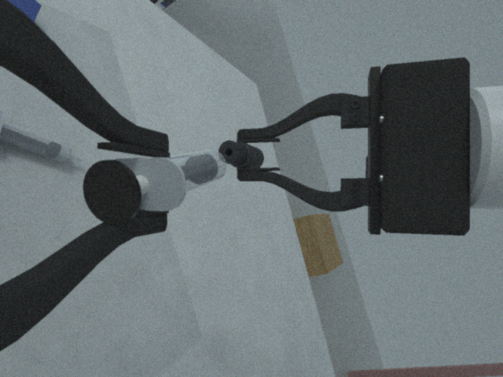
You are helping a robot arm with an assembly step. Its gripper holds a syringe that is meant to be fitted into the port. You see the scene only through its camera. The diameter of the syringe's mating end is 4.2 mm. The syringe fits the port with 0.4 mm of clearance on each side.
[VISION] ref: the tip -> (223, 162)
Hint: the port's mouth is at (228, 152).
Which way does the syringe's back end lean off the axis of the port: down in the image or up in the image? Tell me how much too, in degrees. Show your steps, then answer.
Tip at (223, 162)
50 mm back along its center line: (180, 174)
If it were straight, that would be at (171, 152)
The difference has a component of 18.9 px down in the image
At about 2.34 px/mm, that's 18.9 / 2.34 = 8.1 mm
Its back end leans asin(8.1 / 50) = 9° that way, so its tip points up in the image
So: 9 degrees down
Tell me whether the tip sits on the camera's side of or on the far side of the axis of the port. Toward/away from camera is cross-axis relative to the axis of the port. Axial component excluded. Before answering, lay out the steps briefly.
Tip at (223, 162), port at (228, 152)
Gap along the axis ≈ 17.8 mm
Pushed straight in, it lands at (236, 164)
Its miss has a component of 10.3 px towards the camera
Scale that way ≈ 1.43 px/mm
Offset = 10.3 / 1.43 = 7.2 mm
So: camera's side
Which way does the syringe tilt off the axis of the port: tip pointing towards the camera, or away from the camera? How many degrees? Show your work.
Tip at (223, 162)
50 mm back along its center line: (180, 174)
If it were straight, that would be at (171, 152)
The difference has a component of 11.6 px towards the camera
At about 1.98 px/mm, that's 11.6 / 1.98 = 5.9 mm
Its back end leans asin(5.9 / 50) = 7° that way, so its tip points away from the camera
So: 7 degrees away
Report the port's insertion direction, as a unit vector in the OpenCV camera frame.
[0.36, 0.01, 0.93]
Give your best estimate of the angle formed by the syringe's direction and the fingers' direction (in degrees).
12
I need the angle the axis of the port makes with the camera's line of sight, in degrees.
26
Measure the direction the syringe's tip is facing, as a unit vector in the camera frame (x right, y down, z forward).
[0.29, -0.18, 0.94]
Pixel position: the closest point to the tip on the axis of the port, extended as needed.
(215, 148)
